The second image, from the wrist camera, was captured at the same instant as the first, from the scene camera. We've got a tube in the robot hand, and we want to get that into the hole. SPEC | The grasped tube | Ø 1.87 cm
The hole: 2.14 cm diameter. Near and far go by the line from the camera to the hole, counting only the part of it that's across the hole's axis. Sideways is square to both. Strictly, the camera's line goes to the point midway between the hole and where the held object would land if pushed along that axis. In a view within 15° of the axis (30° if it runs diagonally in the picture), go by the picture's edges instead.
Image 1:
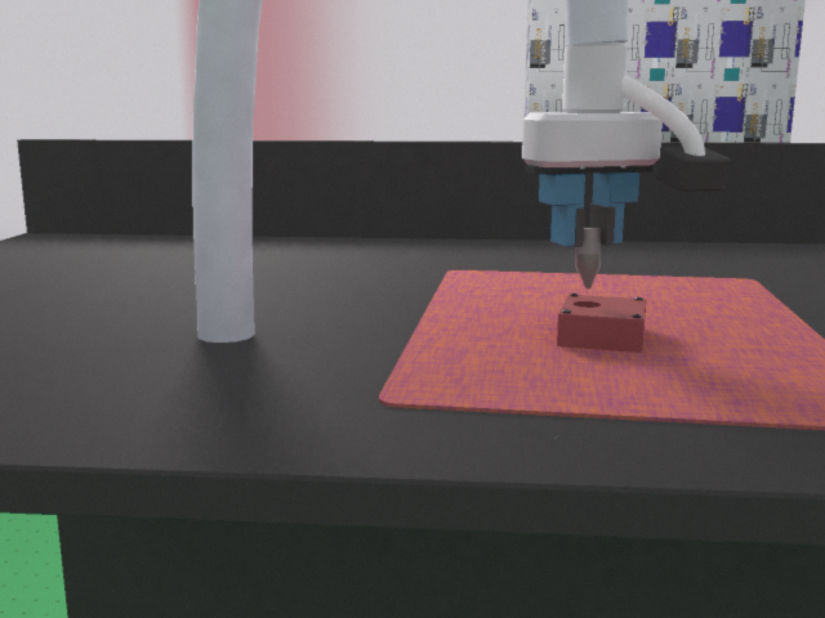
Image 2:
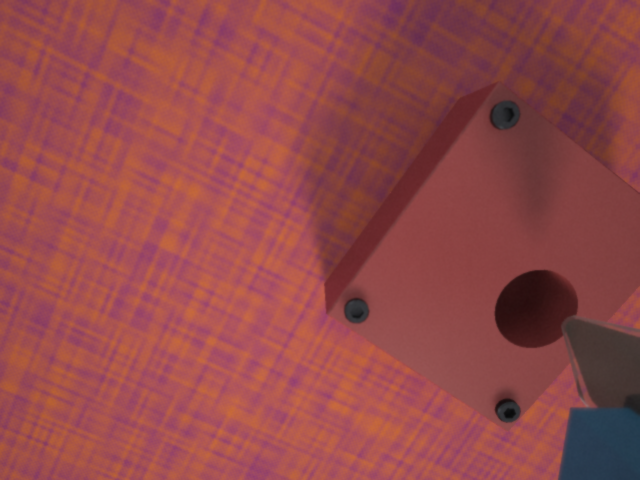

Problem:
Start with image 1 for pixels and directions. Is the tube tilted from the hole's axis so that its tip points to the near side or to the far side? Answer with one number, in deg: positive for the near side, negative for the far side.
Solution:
7

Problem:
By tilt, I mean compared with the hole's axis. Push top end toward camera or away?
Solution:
toward

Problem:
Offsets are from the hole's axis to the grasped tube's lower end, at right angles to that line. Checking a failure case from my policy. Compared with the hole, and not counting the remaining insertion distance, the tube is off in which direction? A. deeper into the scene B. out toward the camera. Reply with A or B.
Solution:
B

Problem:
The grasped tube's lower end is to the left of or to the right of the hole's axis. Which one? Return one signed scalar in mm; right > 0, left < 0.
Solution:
0.1

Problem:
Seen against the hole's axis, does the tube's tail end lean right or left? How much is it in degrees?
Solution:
3° left

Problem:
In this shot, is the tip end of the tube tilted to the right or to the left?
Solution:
It's tilted to the right.
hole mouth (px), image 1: [587, 304]
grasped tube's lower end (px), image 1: [588, 288]
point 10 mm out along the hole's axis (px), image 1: [587, 291]
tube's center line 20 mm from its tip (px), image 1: [587, 262]
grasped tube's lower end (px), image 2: [572, 324]
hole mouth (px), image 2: [536, 309]
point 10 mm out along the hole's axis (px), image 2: [560, 326]
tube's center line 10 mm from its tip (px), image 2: [603, 352]
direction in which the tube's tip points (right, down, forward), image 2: [0.00, -0.34, 0.94]
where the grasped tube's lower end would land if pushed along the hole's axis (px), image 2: [539, 304]
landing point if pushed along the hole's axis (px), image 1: [587, 304]
